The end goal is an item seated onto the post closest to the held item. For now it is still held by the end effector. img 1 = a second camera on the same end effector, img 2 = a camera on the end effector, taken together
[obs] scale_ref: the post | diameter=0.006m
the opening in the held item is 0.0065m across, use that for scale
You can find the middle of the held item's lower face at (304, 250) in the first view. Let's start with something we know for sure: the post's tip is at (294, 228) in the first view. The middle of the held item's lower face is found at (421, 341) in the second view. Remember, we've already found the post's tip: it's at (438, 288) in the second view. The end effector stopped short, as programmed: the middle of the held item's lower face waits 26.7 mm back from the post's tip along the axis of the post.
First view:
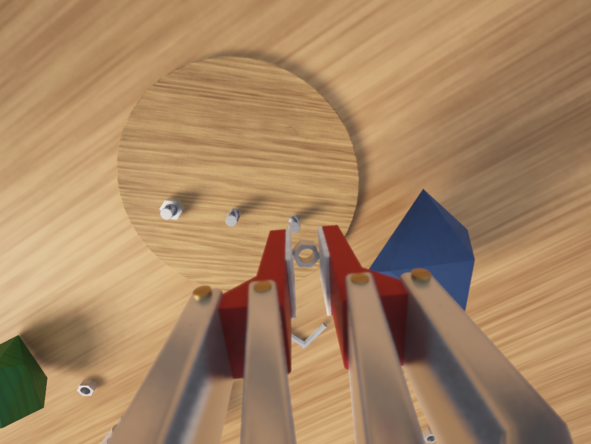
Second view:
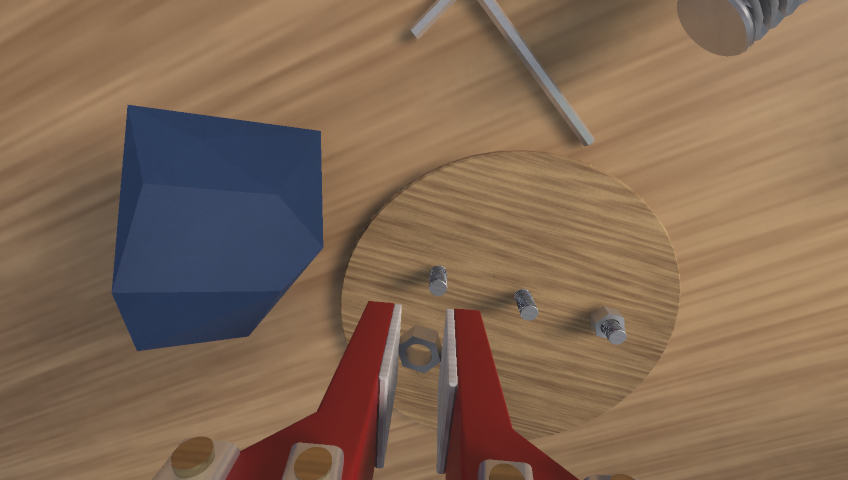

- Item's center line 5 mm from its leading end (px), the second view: (418, 354)
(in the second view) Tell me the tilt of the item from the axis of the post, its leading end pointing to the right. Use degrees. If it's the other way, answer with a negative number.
6
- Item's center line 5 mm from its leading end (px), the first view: (306, 256)
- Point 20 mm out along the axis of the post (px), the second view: (437, 325)
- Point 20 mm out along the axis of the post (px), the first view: (295, 245)
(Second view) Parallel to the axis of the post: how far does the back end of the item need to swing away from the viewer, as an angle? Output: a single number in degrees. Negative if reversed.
0
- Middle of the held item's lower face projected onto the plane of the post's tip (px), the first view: (302, 226)
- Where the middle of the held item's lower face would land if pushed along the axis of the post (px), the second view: (426, 289)
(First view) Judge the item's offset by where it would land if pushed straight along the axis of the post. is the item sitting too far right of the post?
yes
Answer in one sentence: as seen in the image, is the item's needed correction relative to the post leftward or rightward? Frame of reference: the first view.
Its needed correction is leftward.
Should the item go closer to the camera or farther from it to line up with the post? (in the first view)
Farther
